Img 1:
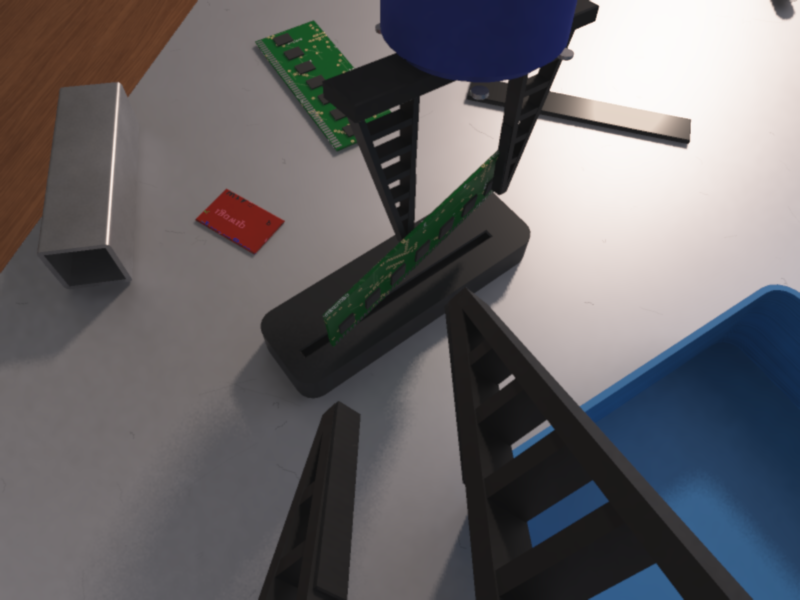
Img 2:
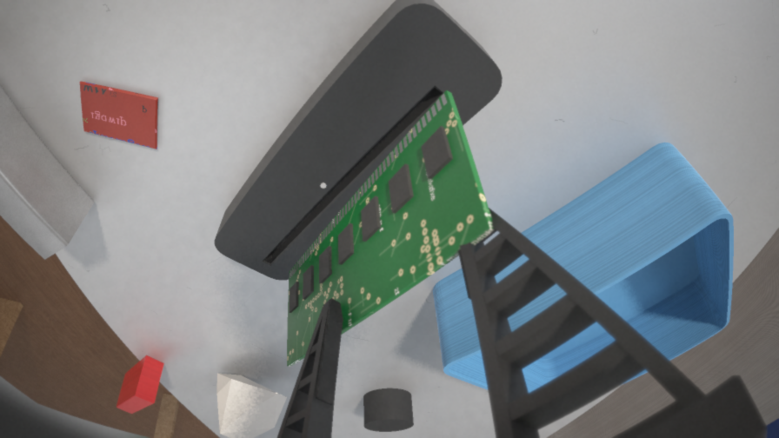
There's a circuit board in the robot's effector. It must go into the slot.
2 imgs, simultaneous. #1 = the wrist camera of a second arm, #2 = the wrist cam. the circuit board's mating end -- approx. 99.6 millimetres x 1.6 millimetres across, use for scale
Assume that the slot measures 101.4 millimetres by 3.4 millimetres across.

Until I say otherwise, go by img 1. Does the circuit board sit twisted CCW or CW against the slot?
It sits twisted 9° CCW.
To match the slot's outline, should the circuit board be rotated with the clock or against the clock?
with
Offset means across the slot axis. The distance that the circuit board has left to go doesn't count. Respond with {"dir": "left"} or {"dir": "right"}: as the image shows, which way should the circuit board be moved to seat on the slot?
{"dir": "left"}
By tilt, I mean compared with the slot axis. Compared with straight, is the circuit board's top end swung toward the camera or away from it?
The top end is swung toward the camera.
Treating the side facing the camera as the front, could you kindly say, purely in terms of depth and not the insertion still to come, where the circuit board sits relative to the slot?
Behind it
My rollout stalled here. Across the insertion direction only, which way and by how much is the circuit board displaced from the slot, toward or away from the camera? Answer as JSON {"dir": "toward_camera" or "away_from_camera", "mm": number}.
{"dir": "away_from_camera", "mm": 5}
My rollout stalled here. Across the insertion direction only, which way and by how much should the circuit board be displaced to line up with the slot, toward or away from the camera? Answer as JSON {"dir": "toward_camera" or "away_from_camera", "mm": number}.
{"dir": "toward_camera", "mm": 5}
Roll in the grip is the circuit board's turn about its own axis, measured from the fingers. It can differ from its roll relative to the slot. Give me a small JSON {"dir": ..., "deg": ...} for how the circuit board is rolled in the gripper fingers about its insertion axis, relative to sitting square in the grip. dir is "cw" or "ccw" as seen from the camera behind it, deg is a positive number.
{"dir": "ccw", "deg": 11}
